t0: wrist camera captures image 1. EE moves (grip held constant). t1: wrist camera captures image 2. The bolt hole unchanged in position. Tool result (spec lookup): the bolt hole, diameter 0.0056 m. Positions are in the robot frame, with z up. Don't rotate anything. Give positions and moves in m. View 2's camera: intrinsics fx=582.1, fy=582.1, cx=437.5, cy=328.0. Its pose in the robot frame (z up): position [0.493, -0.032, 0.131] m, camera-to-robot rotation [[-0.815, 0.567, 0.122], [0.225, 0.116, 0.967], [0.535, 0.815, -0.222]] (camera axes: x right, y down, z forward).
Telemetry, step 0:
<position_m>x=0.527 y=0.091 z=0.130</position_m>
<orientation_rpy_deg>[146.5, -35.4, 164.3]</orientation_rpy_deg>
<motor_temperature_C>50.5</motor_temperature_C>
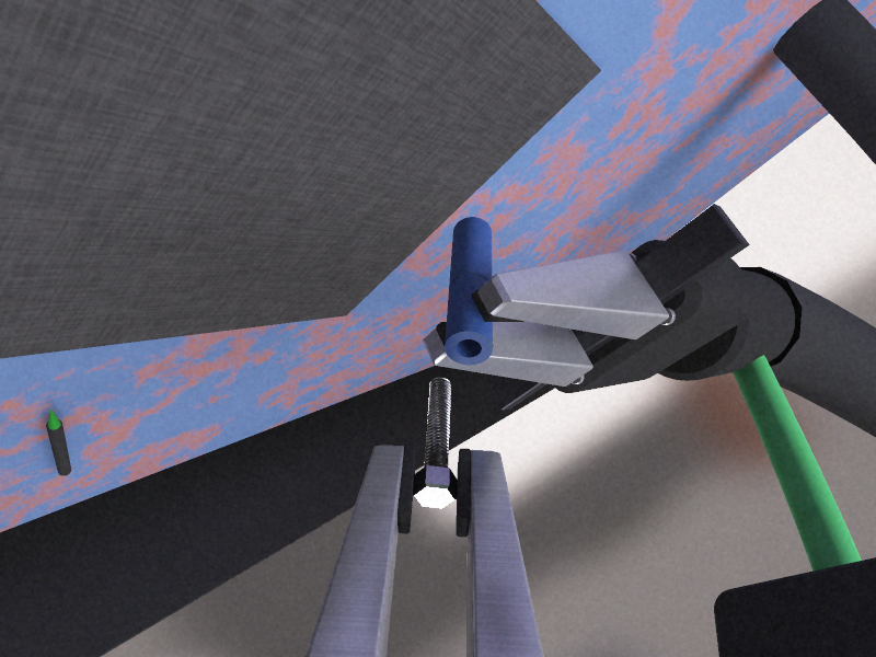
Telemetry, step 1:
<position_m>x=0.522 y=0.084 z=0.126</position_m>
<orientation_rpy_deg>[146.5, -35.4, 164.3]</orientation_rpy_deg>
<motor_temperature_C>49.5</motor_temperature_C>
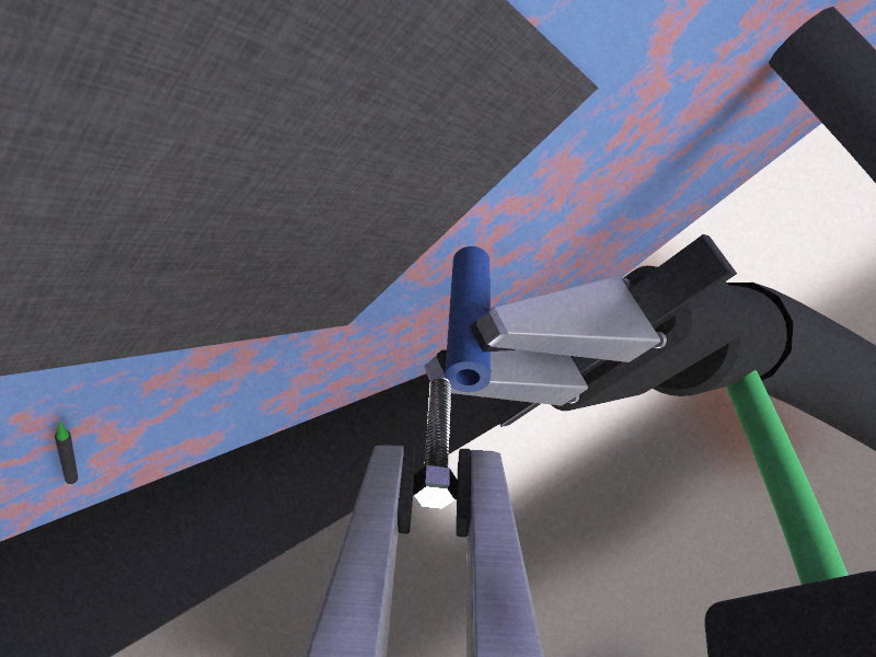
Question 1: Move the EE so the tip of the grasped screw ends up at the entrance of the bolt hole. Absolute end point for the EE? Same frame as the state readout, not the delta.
x=0.516 y=0.084 z=0.128
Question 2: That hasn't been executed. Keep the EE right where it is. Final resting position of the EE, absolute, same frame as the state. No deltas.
x=0.522 y=0.084 z=0.126
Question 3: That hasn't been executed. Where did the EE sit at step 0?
x=0.527 y=0.091 z=0.130
